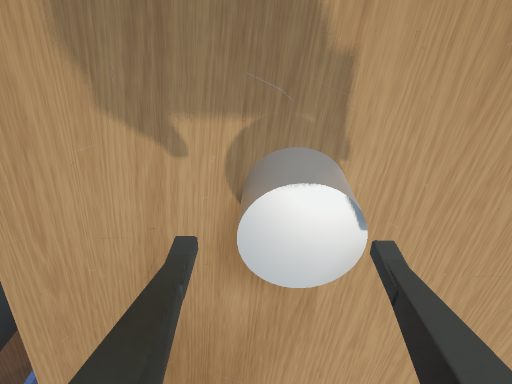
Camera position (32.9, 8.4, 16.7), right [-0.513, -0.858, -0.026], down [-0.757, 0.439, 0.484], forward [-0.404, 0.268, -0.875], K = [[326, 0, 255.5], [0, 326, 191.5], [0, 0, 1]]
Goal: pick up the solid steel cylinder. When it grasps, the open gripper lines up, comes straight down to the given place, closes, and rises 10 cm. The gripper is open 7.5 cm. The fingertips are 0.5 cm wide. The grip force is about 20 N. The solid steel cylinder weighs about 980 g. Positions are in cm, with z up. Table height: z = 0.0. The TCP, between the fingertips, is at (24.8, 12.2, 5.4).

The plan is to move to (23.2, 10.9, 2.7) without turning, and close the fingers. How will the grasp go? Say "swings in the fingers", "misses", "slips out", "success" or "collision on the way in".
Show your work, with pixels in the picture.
Open fingertips: (244, 222) and (390, 225)
Their height above the table: 2.7 cm
Way in: a finger hits the solid steel cylinder at (237, 242).
Answer: collision on the way in

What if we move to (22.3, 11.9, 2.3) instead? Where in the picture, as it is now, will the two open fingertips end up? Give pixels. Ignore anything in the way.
(239, 238) and (375, 241)

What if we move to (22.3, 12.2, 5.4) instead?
(229, 280) and (390, 284)

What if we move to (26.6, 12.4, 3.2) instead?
(180, 190) and (338, 193)

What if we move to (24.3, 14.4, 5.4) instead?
(166, 270) and (329, 274)
